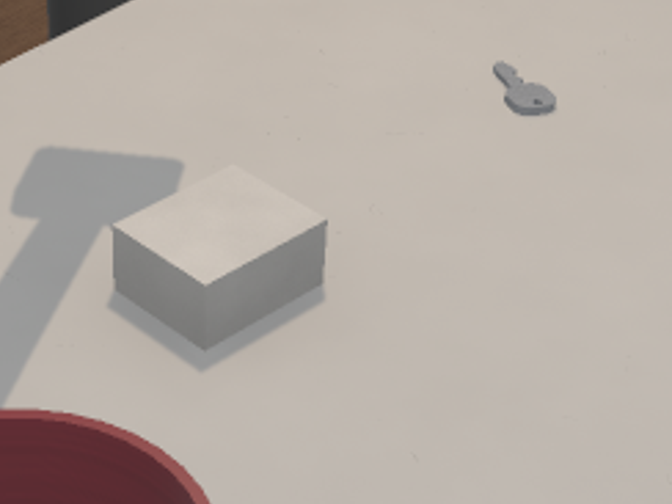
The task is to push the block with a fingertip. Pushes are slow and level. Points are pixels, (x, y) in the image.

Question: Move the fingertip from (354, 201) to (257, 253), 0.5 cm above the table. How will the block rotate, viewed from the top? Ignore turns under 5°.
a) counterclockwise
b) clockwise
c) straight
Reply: c
